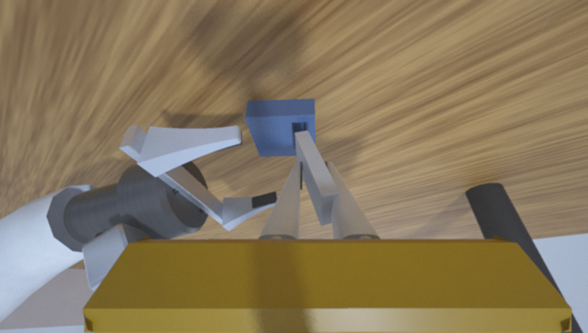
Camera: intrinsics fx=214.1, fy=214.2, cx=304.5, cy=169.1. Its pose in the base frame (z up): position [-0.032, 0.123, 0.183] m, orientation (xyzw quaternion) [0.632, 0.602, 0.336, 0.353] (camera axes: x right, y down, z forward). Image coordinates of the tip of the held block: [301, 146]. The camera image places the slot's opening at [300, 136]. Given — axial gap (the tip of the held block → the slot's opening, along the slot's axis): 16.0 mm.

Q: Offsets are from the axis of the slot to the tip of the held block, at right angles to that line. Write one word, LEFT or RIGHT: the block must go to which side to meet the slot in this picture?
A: LEFT
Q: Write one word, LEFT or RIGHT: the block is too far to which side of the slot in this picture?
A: RIGHT
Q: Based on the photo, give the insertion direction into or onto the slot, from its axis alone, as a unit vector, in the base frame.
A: [0.00, 0.00, -1.00]
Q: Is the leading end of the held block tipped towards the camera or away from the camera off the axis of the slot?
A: Away
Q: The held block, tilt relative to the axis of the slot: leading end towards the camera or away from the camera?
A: Away
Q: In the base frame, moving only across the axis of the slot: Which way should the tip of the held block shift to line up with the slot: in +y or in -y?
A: -y
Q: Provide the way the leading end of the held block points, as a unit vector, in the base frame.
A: [0.25, -0.27, -0.93]
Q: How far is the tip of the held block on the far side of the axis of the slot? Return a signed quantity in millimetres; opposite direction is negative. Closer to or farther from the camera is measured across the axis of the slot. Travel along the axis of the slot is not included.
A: -7.0
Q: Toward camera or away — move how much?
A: 7.0 mm away from the camera.
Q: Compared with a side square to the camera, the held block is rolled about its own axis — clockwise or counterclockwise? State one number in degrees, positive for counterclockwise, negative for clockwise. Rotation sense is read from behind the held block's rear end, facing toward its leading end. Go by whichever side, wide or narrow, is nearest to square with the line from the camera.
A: -16
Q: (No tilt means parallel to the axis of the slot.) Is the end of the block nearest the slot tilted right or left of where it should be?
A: left
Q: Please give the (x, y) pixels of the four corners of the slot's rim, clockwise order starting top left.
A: [291, 124], [306, 123], [307, 147], [294, 147]
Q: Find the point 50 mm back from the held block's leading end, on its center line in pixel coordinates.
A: [322, 193]
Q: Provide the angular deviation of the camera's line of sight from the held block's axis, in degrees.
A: 39°
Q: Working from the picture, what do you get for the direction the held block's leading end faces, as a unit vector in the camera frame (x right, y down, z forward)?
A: [-0.26, -0.65, 0.71]
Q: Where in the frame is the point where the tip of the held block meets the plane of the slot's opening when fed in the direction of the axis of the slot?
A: [302, 131]
